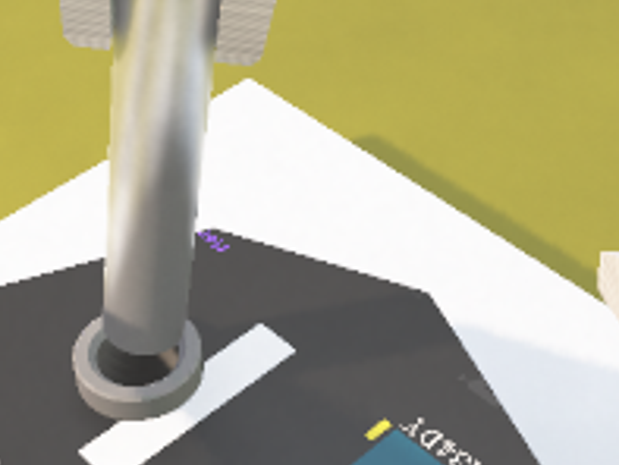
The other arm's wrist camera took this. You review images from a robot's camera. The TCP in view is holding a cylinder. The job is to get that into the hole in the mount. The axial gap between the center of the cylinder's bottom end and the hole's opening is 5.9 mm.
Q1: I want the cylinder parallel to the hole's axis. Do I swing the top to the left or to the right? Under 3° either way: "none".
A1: left

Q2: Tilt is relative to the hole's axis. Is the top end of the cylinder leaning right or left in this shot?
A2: Right.

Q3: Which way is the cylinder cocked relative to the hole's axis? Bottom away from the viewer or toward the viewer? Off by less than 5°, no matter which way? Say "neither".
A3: neither

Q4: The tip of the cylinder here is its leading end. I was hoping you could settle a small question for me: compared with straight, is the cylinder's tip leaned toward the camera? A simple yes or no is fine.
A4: No

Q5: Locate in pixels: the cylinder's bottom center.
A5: (144, 323)

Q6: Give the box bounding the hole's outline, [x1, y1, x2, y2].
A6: [95, 318, 178, 381]

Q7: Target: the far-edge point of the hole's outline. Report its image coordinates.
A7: (132, 319)

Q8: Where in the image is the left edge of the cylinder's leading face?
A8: (102, 325)

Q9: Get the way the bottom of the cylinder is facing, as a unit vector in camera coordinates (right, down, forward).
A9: [-0.12, 0.69, 0.72]

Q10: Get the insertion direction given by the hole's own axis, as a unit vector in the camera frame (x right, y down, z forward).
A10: [0.02, 0.72, 0.70]

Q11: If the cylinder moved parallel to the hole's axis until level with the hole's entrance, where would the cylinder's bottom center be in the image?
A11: (148, 353)

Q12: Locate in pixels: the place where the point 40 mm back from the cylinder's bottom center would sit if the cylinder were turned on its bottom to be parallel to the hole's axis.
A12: (108, 63)

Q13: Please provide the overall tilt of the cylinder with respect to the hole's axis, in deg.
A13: 8°
